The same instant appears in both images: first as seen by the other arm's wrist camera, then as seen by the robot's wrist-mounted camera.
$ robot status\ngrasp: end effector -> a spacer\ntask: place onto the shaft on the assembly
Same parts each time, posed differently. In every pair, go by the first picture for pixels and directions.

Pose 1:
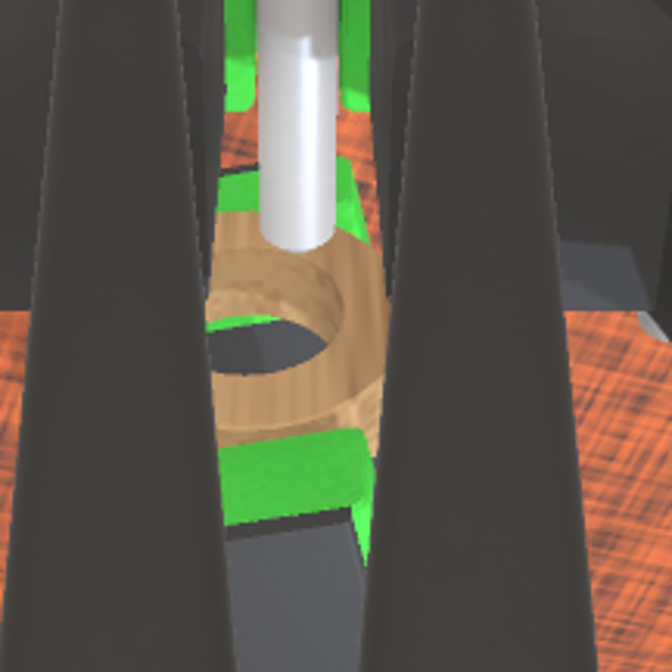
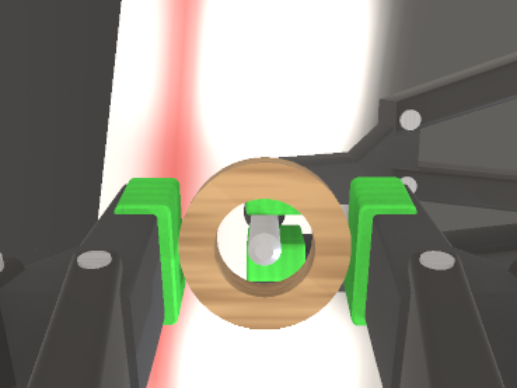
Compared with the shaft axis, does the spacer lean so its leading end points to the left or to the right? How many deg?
0°
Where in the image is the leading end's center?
(248, 307)
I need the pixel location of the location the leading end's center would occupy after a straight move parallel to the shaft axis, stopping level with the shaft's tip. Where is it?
(246, 240)
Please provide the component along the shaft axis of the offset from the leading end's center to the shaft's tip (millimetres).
8 mm

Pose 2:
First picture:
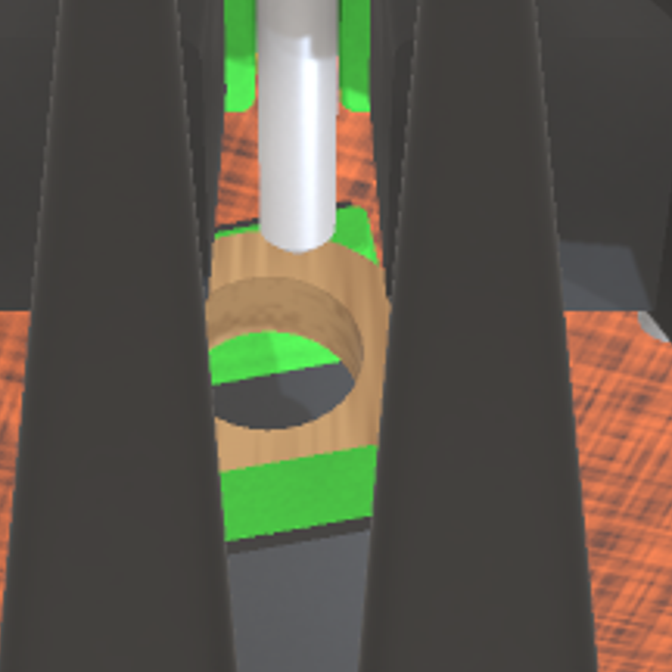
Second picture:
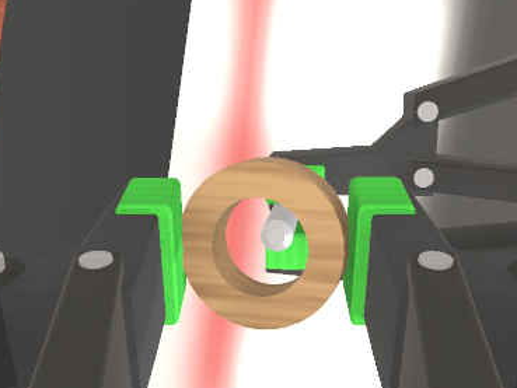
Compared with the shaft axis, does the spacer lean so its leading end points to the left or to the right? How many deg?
Right, 1°
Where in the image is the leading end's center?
(268, 349)
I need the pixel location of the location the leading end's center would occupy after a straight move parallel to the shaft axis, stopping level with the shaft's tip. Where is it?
(267, 240)
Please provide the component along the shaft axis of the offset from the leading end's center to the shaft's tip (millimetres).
13 mm
